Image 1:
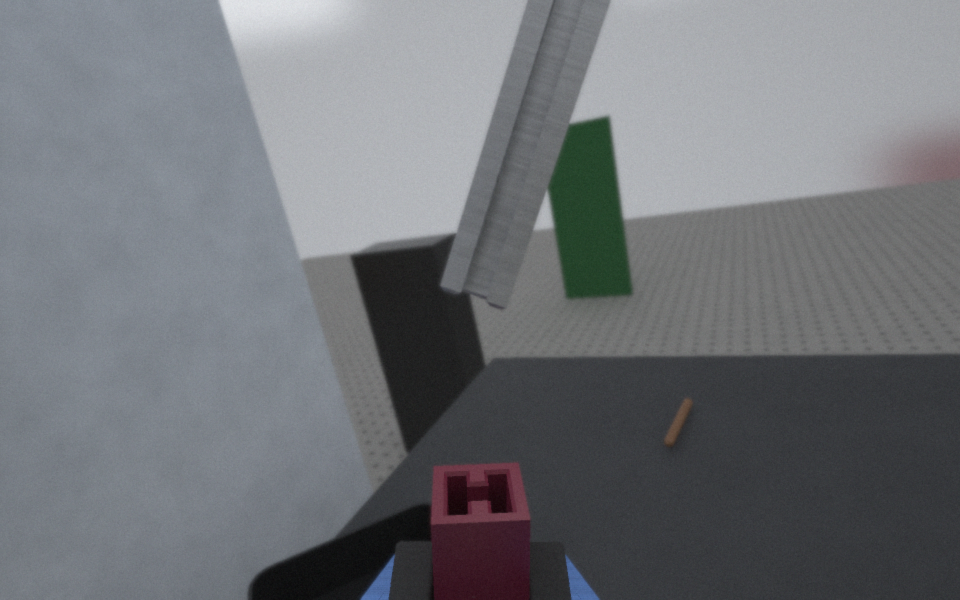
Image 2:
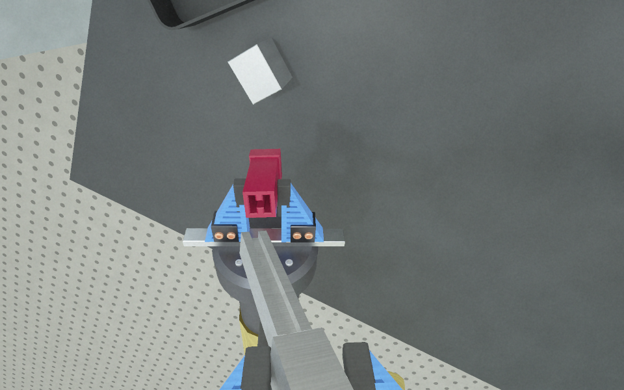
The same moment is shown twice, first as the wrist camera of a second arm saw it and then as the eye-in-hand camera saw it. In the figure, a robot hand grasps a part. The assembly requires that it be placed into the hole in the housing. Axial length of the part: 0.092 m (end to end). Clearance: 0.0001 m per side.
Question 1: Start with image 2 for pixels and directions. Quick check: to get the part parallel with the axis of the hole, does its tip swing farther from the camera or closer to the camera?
closer
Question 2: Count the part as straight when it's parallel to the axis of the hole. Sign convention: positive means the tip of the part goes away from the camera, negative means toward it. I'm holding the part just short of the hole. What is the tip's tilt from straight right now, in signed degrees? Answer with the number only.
7
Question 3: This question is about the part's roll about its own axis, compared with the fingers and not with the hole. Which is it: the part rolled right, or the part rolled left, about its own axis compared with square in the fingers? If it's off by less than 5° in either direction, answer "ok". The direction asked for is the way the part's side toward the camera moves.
right
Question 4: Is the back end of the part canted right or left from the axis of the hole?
right
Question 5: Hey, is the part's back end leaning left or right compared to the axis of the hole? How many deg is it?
17° right
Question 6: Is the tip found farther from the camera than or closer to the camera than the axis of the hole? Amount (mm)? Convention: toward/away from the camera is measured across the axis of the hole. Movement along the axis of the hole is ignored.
3.8 mm closer
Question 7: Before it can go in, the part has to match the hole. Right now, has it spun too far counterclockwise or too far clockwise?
clockwise
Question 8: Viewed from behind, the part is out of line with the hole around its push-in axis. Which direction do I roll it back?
Counterclockwise
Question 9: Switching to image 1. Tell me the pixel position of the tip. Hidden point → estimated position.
(476, 294)
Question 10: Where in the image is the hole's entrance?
(478, 490)
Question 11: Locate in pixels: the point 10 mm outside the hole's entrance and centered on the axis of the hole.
(477, 445)
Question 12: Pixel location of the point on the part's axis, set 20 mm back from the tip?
(511, 185)
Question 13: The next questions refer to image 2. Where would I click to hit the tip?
(252, 241)
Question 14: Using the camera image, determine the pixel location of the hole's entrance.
(259, 204)
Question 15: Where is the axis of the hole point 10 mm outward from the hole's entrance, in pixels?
(258, 214)
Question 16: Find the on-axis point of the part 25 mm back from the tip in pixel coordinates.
(265, 274)
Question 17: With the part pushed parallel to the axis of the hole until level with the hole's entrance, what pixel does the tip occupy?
(259, 199)
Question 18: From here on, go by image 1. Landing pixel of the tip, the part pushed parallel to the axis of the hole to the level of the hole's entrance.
(479, 478)
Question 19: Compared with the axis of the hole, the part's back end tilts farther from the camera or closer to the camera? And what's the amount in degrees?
3° farther
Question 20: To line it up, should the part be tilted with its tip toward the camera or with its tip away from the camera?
Tilt it 3° with its tip away from the camera.
